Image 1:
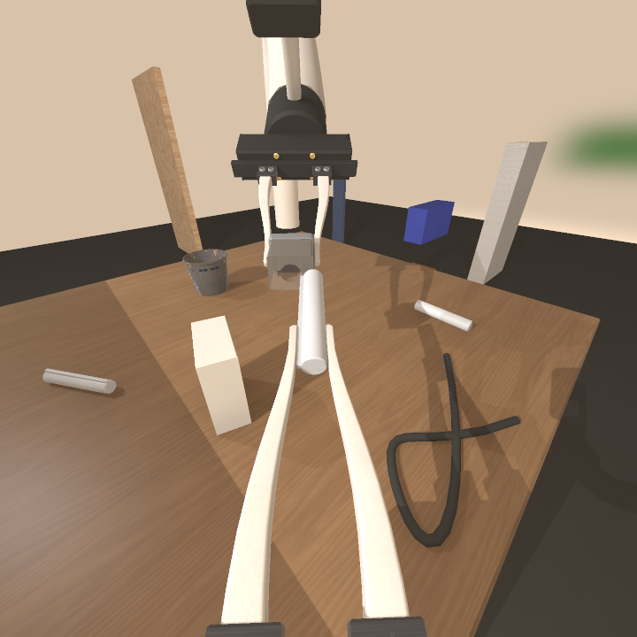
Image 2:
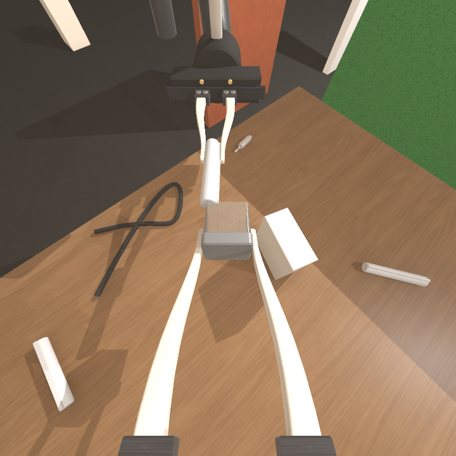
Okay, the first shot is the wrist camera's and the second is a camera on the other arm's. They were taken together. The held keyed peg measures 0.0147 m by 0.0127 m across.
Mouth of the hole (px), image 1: (290, 273)
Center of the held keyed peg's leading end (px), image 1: (313, 276)
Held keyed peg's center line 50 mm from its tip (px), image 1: (313, 329)
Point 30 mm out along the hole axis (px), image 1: (288, 299)
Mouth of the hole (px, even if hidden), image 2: (227, 212)
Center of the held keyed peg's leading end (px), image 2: (207, 204)
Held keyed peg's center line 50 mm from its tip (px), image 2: (211, 160)
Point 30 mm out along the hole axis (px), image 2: (227, 182)
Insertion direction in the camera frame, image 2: [0.00, 0.86, -0.50]
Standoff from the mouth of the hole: 6 mm
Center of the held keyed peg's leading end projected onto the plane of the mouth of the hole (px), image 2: (207, 211)
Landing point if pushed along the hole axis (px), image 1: (312, 271)
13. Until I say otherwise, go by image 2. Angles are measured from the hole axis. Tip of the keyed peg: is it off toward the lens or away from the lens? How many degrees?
Toward the lens, 2°
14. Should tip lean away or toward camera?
away
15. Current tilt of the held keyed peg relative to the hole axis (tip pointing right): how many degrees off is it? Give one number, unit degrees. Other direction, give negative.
-1
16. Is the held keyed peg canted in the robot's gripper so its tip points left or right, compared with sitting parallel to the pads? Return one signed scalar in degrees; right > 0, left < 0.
-1
